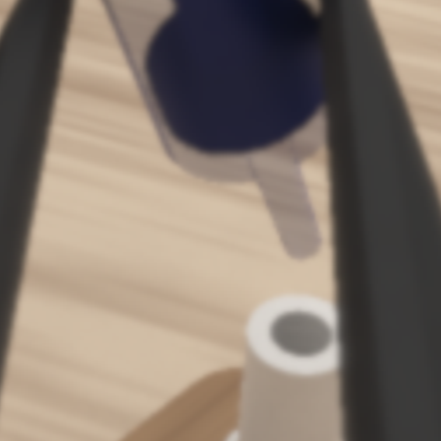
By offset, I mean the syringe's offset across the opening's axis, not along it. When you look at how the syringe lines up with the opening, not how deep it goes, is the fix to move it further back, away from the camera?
No
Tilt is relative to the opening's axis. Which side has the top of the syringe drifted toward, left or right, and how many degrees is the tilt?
Left, 17°
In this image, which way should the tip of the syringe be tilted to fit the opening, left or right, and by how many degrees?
Left, 17 degrees
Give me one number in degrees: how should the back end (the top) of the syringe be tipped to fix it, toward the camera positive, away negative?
-14°
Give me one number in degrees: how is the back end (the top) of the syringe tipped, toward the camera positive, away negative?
+14°
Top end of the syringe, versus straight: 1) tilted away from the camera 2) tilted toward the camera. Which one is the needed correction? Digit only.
1
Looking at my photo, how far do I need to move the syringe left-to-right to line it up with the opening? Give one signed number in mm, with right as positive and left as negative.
+0.8 mm
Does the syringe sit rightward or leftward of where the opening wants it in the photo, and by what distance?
Leftward, 0.8 mm
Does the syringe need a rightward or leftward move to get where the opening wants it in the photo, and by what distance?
Rightward, 0.8 mm
